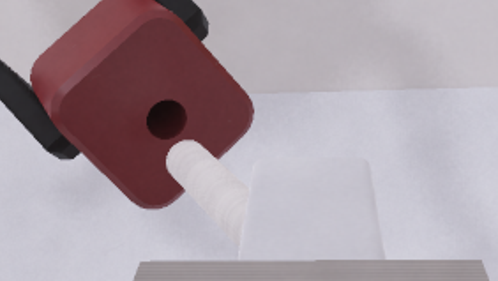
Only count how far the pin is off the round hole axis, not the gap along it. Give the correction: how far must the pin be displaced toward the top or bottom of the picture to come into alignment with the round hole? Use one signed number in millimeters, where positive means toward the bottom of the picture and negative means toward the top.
-3.8 mm

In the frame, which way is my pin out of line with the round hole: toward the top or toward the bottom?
bottom
